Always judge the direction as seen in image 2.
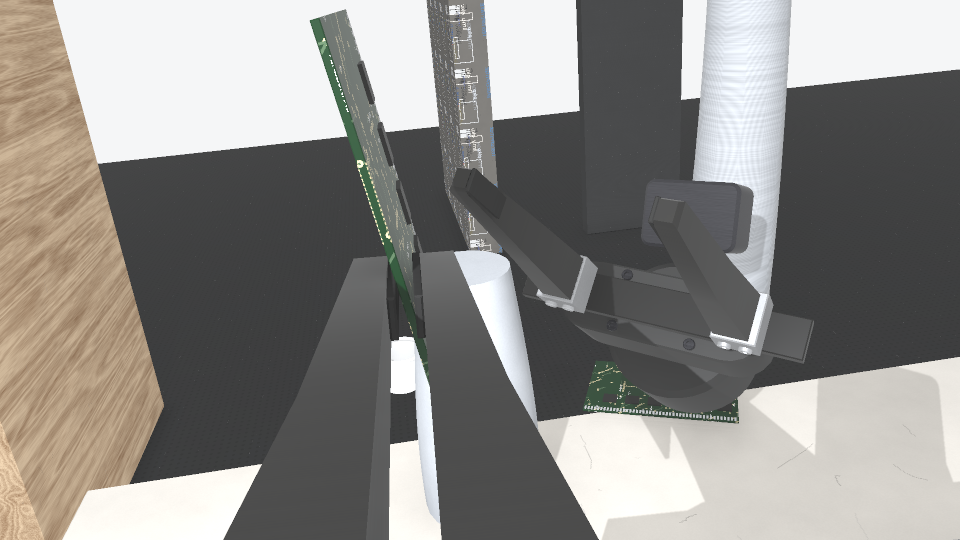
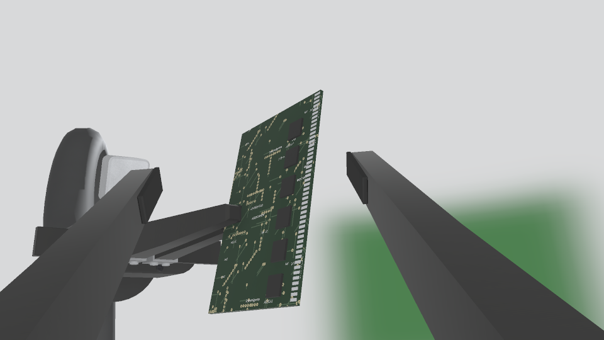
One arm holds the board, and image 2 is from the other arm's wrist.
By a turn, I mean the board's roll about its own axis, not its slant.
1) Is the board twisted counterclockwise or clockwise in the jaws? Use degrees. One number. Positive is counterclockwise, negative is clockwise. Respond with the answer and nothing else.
-12
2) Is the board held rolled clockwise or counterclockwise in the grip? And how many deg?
Clockwise, 12°
